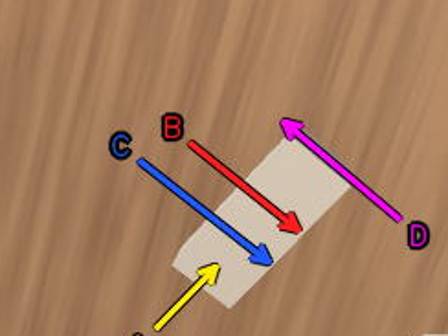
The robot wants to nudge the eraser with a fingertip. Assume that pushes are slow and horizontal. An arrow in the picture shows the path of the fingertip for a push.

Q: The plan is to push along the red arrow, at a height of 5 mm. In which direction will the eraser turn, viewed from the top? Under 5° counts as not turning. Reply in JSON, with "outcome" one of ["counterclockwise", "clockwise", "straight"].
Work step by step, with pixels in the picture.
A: The push goes from [191, 143] to [297, 229].
In the picture, it goes mostly right.
The center of mass is at [263, 217].
The push's line passes above the center of mass.
Pushing right, above the center of mass, turns it clockwise.
Answer: {"outcome": "clockwise"}
